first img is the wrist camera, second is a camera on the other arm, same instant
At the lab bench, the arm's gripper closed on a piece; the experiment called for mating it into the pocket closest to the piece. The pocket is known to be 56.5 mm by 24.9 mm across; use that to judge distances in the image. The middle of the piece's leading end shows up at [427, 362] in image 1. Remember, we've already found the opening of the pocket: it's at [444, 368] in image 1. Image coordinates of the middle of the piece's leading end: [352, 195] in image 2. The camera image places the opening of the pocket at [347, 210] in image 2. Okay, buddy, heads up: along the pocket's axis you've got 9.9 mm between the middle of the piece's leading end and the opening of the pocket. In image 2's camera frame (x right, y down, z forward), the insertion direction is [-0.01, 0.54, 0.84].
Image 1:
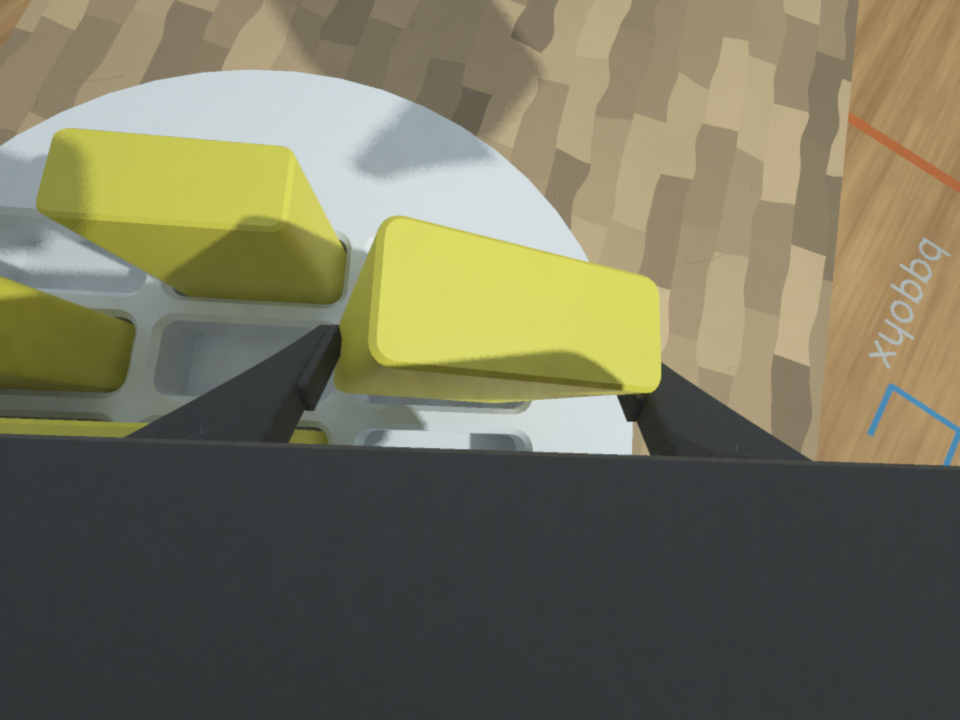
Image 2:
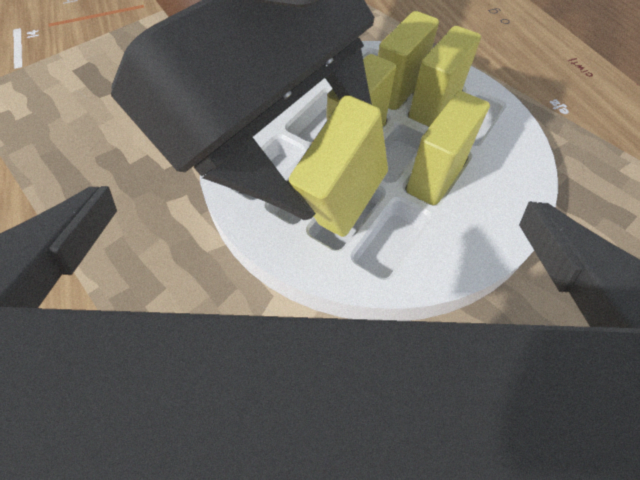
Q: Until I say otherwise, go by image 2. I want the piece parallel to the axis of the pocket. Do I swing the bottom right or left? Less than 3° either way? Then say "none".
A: Left

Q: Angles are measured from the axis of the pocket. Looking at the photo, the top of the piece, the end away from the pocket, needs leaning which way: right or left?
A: right

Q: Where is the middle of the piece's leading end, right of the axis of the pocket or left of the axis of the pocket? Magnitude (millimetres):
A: 3 mm right

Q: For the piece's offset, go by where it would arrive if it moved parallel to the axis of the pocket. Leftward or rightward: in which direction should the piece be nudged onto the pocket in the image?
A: Leftward

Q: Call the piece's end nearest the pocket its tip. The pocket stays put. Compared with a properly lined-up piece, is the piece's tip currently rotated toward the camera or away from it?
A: The tip is rotated 16° away from the camera.

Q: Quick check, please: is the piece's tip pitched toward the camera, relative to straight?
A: No

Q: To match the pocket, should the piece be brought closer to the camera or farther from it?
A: Closer

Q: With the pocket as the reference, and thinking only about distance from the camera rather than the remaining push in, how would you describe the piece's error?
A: Further from the camera than the target
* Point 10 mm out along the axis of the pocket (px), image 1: [445, 363]
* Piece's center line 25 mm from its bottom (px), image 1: [455, 350]
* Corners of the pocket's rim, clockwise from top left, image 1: [362, 328], [527, 337], [527, 409], [356, 402]
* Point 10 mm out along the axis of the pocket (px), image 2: [348, 201]
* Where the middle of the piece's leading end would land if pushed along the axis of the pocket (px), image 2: [351, 204]
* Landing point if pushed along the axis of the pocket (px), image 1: [428, 367]

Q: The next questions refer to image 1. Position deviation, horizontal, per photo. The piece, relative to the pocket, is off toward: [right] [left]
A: Left

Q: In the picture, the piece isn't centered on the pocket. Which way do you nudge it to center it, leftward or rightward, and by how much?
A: Rightward, 6 mm
